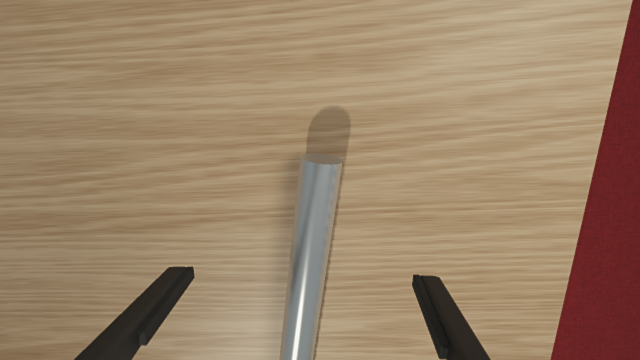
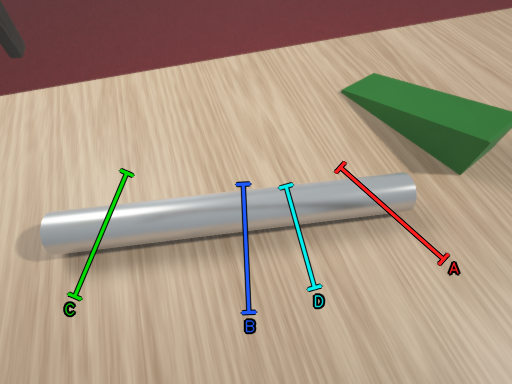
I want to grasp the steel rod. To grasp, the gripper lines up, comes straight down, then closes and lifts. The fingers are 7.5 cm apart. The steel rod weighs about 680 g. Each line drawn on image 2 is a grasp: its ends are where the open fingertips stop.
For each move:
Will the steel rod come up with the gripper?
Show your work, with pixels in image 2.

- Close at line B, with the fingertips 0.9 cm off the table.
Open fingertips: (243, 184) and (248, 312)
Way in: clear.
The fingers overlap it by 1.4 cm from their tips.
Width at the pads: 2.3 cm
Once gripped, the pads press on it head-on.
Weight: about 680 g
Center of mass: (238, 211), 0.3 cm horizontally from the middle of where it's gripped
The pads can hold that.
Answer: Yes
